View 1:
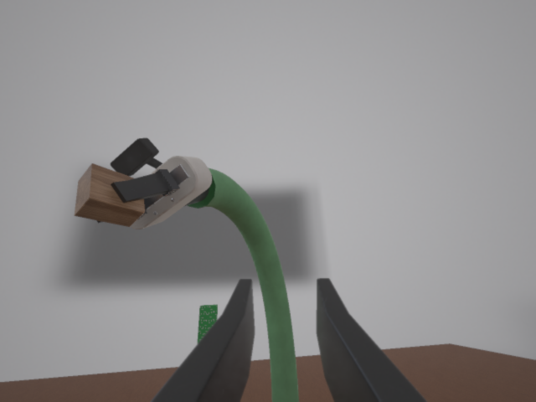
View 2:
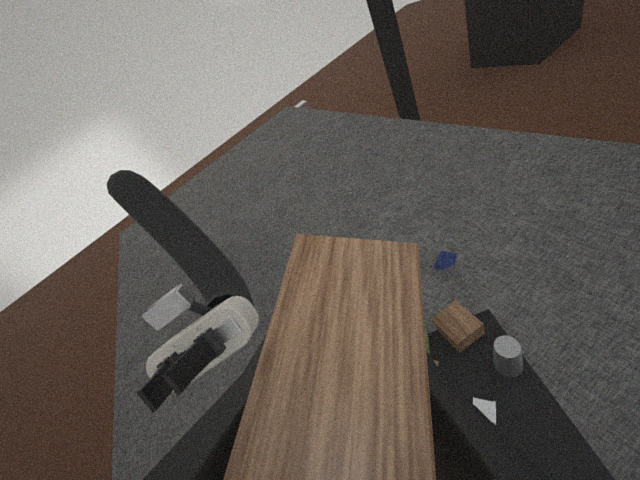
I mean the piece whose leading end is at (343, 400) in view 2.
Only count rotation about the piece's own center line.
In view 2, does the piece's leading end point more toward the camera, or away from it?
Away
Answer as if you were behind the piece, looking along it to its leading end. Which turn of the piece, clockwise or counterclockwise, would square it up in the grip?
Counterclockwise
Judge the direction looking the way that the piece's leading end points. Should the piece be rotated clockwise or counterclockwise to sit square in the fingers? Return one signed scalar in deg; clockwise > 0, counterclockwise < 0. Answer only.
-8
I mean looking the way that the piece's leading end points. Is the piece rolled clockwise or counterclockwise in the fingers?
Clockwise
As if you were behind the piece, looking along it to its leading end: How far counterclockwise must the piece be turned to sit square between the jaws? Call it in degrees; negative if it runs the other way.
+8
